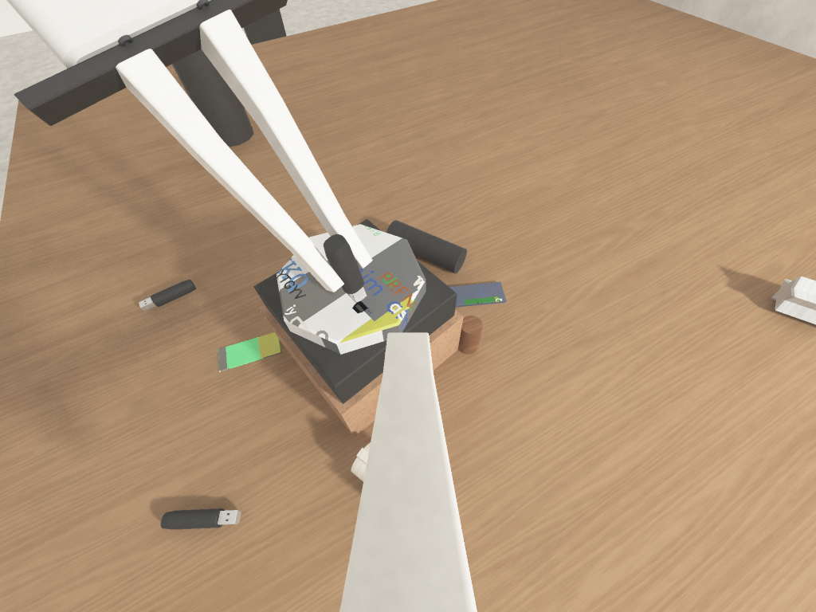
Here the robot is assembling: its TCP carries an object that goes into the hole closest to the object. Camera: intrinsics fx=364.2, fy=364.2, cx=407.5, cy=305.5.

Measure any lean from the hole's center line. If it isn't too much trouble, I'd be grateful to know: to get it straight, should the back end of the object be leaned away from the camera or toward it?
Away
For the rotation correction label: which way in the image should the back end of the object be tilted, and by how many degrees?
Right, 6°
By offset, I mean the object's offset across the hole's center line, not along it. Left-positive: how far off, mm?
-1 mm
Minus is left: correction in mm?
-1 mm
